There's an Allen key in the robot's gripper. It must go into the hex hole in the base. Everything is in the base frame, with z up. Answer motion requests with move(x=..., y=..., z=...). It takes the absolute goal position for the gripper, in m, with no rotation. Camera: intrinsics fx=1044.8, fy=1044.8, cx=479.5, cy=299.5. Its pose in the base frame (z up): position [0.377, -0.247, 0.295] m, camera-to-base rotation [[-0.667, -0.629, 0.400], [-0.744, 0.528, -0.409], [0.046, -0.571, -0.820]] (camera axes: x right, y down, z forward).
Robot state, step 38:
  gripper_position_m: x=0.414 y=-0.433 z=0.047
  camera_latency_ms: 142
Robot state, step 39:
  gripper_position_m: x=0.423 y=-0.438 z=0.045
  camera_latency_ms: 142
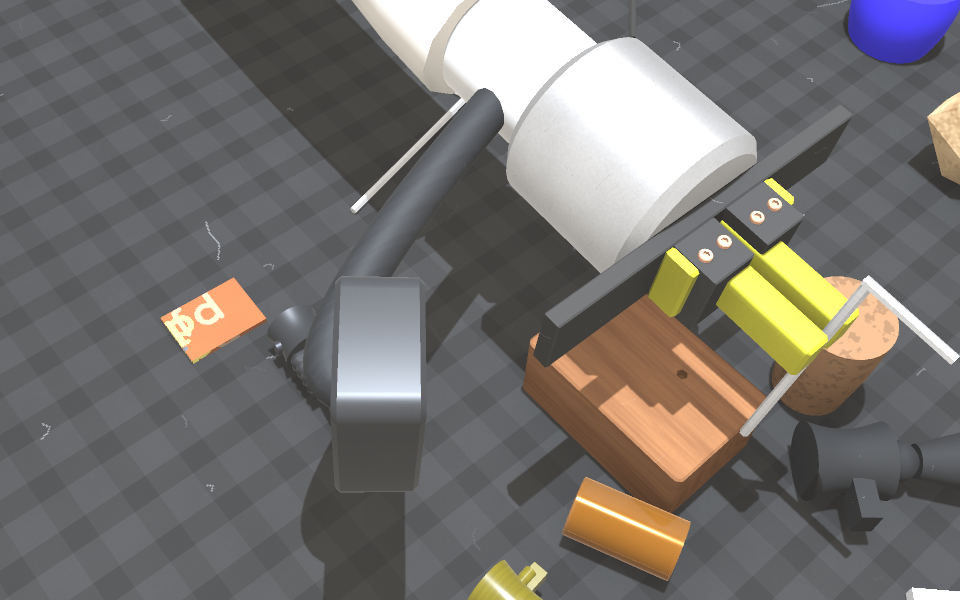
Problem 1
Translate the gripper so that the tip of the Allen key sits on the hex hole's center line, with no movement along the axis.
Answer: move(x=0.452, y=-0.440, z=0.045)
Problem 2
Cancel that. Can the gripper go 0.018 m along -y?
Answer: move(x=0.423, y=-0.456, z=0.045)
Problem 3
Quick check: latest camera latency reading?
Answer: 142 ms
